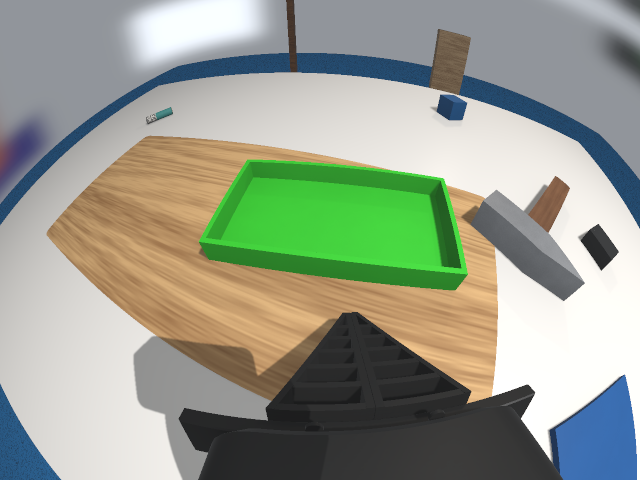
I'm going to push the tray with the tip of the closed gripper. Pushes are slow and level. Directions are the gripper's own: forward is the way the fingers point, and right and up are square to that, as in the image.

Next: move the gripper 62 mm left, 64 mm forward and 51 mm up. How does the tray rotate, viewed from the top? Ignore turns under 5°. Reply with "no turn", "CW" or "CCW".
CW
